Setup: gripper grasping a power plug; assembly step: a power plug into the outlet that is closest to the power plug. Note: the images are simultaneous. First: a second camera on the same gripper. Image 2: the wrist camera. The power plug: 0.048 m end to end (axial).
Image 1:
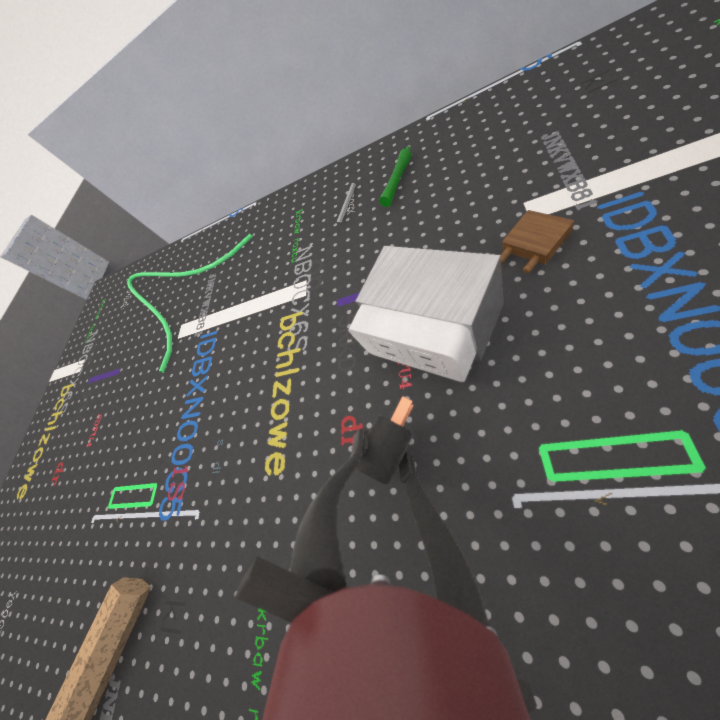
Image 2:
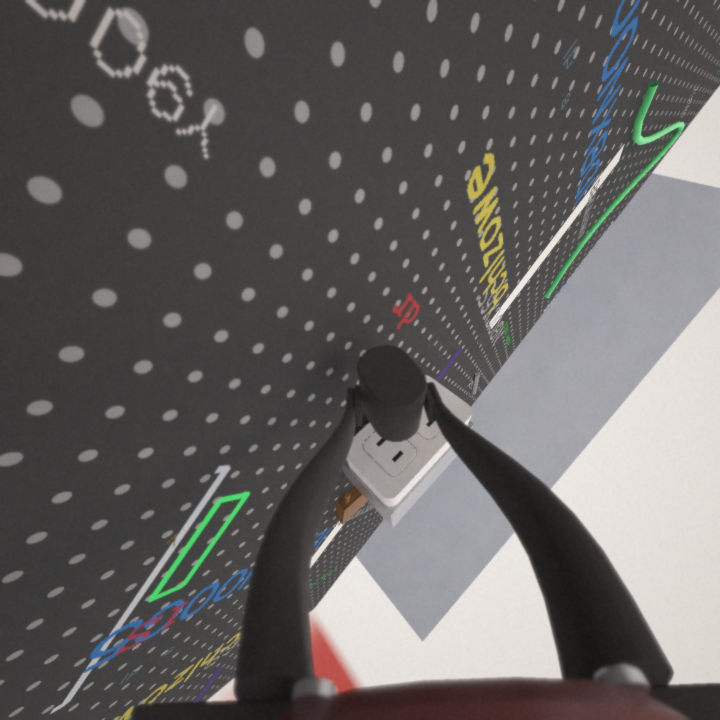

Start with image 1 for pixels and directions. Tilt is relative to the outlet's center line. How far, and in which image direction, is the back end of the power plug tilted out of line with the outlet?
3° to the left
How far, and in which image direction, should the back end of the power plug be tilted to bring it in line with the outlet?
3° to the right
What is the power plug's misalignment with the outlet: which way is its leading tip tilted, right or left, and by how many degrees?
Right, 3 degrees
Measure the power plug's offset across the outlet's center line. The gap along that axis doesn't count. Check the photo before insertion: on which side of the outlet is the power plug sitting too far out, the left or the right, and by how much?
The left, 1.5 mm
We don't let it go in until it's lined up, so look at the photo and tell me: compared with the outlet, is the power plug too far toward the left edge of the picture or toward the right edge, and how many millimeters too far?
Toward the left edge, 1.5 mm
